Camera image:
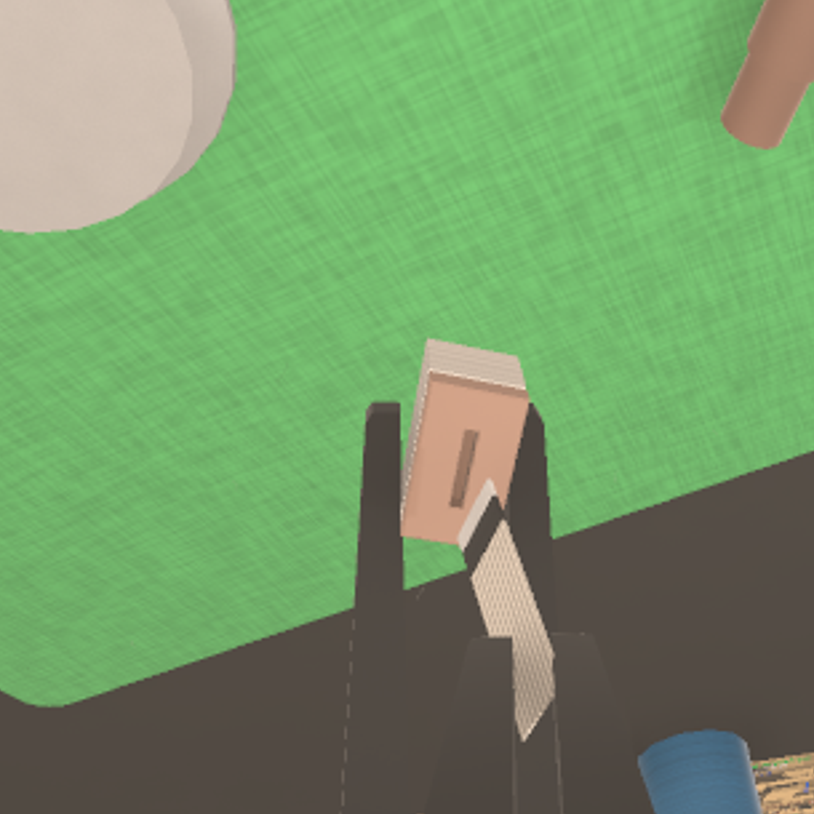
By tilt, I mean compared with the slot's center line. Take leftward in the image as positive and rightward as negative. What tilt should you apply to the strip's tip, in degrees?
-8°

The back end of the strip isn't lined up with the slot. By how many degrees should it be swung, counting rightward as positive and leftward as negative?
-8°

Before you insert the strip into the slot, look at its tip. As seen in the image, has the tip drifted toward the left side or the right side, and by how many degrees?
The left side, 8 degrees

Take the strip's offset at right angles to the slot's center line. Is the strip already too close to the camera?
No

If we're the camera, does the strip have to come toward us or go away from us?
toward us

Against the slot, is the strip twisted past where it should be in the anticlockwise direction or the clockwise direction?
clockwise

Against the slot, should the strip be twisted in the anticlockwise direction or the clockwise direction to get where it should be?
anticlockwise

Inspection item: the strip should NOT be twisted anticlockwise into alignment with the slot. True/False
False

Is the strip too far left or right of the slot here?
right

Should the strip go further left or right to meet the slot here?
left

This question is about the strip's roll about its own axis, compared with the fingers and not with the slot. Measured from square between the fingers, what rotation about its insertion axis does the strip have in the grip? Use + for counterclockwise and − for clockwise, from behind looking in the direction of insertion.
-27°

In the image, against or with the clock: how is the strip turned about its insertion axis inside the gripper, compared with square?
with the clock

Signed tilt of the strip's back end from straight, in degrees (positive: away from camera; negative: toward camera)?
+16°

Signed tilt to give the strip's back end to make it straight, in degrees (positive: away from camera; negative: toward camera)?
-16°
